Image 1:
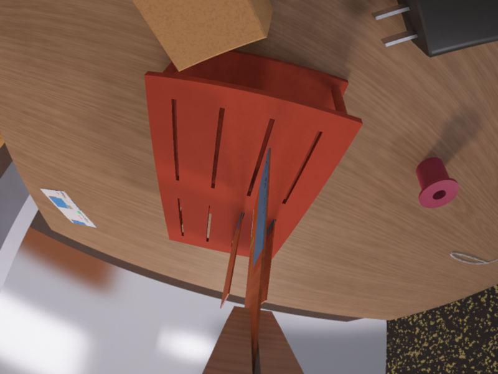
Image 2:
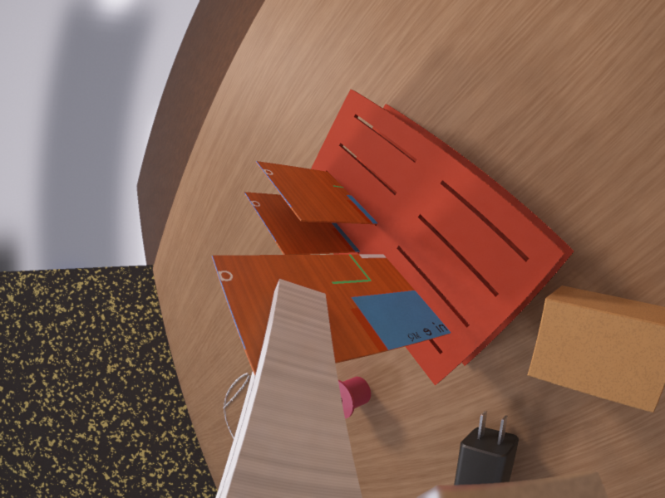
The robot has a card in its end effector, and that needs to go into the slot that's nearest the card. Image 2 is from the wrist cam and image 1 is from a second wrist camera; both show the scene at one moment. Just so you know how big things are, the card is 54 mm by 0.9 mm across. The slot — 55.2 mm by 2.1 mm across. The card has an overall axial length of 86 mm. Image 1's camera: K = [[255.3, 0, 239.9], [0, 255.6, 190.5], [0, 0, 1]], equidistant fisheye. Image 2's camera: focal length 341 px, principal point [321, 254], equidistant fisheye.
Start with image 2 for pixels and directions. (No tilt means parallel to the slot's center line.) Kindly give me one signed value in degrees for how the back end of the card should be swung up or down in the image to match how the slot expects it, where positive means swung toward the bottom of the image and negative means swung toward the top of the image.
+3°
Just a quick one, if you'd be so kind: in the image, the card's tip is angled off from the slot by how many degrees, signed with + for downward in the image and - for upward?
+3°
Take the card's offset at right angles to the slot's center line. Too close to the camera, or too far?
Too far.
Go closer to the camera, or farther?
Closer.
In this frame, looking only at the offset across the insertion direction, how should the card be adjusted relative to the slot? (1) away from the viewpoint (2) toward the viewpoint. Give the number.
2
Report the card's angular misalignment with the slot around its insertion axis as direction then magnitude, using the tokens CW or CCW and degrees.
CCW 5
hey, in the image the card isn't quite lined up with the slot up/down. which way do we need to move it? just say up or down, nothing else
up
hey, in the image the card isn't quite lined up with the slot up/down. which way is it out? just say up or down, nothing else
down
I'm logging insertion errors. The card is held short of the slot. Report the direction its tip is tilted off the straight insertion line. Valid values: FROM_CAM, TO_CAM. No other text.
TO_CAM
